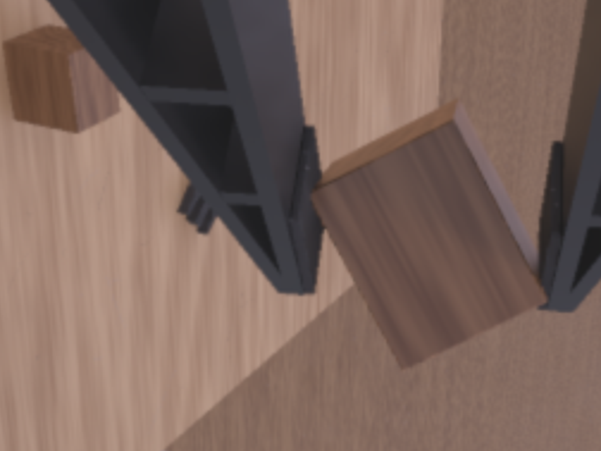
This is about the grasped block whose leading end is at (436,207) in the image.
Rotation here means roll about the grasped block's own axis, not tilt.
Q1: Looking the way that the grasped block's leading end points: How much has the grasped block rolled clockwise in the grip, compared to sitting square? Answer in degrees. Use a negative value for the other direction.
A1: -30.5

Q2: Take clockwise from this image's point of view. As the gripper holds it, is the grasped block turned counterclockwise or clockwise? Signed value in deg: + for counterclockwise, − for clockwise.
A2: 30.5
